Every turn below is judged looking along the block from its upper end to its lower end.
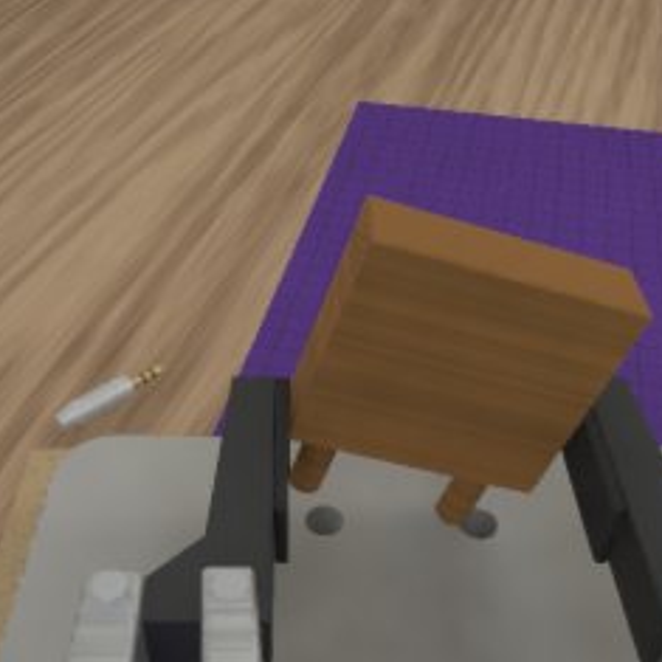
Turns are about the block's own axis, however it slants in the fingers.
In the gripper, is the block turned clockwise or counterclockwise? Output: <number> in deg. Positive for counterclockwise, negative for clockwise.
0
